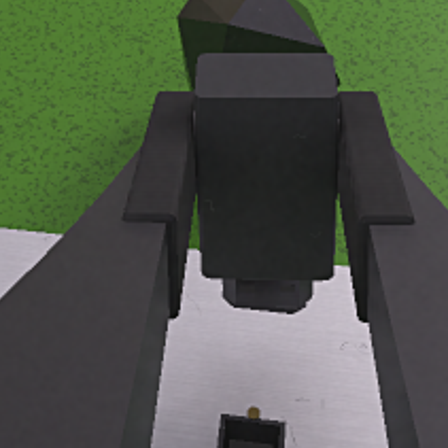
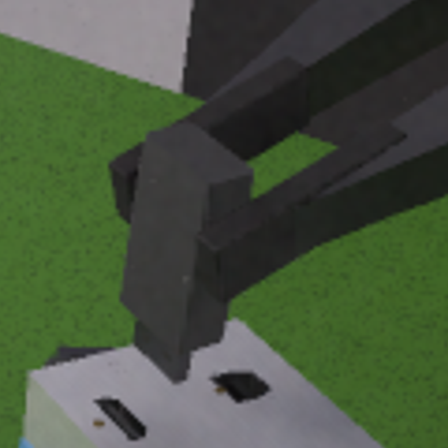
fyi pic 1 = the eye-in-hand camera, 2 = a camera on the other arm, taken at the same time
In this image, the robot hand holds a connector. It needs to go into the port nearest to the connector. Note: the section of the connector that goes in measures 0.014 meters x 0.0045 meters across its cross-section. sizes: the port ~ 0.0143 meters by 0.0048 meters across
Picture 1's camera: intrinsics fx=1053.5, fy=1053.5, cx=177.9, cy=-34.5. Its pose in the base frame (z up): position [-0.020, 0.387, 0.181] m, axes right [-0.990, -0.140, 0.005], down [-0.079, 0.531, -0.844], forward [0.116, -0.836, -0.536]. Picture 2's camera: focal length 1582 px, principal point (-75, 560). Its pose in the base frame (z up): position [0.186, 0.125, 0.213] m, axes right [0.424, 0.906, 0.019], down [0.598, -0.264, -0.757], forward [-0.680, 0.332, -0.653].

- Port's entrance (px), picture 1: (264, 299)
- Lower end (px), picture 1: (267, 296)
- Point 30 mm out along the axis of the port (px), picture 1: (273, 167)
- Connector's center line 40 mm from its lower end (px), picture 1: (265, 96)
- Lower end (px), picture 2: (163, 361)
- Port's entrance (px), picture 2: (122, 417)
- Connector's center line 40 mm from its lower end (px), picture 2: (196, 171)
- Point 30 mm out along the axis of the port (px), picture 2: (139, 279)
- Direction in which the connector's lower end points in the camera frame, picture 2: [-0.04, 0.72, 0.69]
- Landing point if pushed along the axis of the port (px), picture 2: (156, 406)
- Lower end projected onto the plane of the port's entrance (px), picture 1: (264, 338)

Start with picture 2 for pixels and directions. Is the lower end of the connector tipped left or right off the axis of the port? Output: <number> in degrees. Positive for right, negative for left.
-2

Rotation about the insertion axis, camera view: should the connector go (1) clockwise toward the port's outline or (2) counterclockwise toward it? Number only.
1

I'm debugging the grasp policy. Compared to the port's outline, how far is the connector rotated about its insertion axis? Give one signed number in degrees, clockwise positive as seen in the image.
-4°

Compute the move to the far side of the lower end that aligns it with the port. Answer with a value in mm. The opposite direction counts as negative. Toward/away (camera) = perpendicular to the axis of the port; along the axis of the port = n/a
-5.1

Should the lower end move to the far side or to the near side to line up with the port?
Near side

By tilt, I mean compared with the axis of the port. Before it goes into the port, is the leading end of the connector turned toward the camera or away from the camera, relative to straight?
away
